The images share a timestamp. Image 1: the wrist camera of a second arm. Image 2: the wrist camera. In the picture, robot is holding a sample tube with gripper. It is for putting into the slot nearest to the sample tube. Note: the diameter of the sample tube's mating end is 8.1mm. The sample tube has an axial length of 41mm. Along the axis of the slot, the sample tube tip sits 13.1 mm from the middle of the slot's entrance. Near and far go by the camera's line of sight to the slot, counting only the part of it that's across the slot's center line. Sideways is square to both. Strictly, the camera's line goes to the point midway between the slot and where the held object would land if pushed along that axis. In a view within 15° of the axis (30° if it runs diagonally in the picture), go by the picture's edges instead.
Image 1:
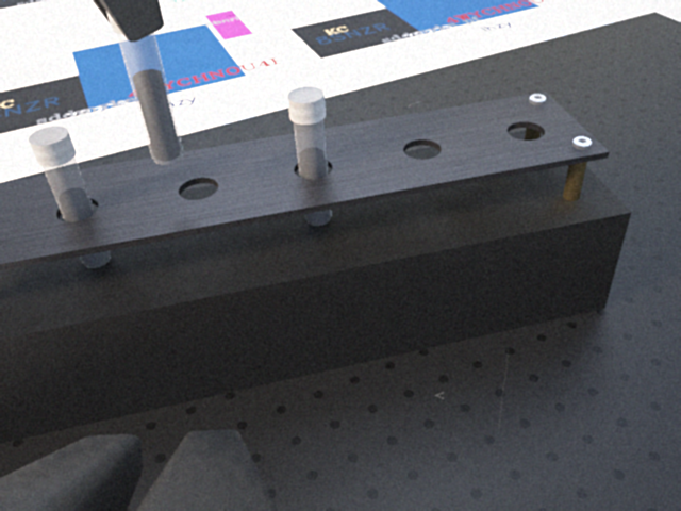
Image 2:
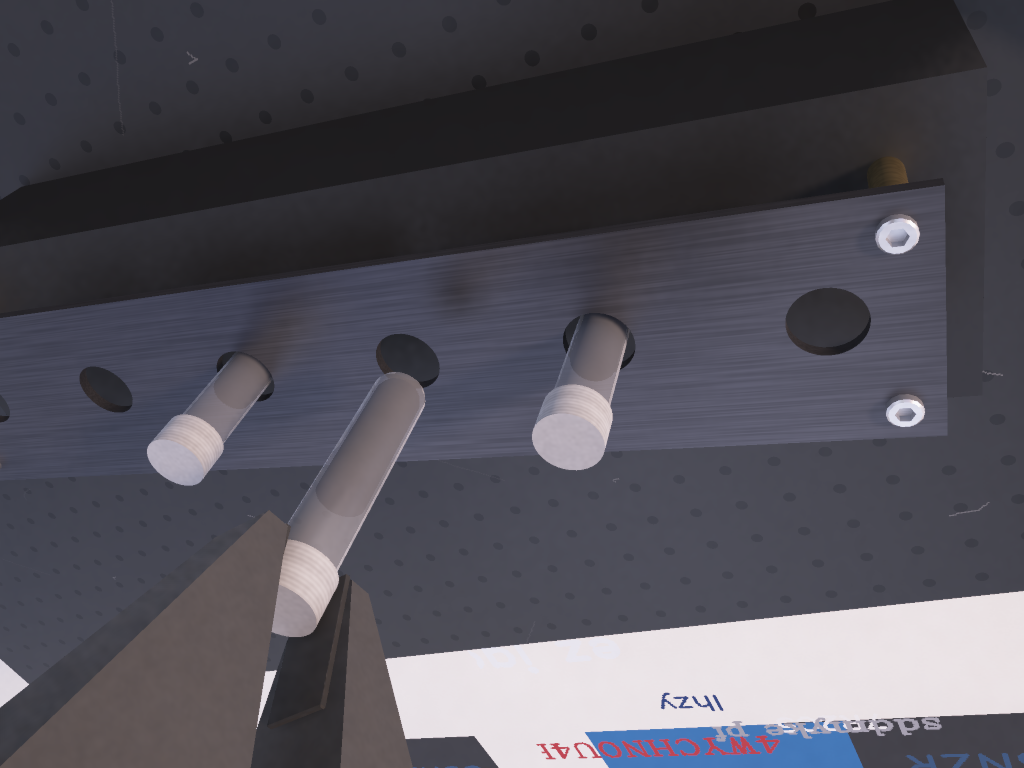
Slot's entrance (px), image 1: (198, 188)
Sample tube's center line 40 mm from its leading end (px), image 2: (278, 605)
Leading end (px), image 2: (401, 391)
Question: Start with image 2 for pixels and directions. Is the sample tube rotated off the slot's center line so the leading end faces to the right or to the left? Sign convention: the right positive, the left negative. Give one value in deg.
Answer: 0
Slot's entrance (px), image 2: (407, 361)
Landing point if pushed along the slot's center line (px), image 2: (430, 341)
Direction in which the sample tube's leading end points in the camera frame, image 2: [0.25, -0.59, 0.76]
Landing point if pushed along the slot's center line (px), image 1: (179, 198)
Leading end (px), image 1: (168, 157)
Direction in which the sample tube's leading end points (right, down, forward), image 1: [0.05, 0.76, 0.64]
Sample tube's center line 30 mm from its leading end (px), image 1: (138, 45)
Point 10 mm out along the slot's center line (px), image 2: (385, 399)
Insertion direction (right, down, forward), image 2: [0.25, -0.59, 0.76]
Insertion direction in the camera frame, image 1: [0.05, 0.76, 0.64]
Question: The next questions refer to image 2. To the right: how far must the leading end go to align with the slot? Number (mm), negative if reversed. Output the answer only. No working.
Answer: -1.5
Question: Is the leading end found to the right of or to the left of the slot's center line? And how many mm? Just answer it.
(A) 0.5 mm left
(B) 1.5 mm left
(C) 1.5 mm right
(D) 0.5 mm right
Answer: C
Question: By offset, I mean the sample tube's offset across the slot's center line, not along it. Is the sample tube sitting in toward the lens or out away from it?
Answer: in
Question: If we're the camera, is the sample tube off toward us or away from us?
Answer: toward us
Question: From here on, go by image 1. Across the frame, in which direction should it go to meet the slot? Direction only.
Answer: right
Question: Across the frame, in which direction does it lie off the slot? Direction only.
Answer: left
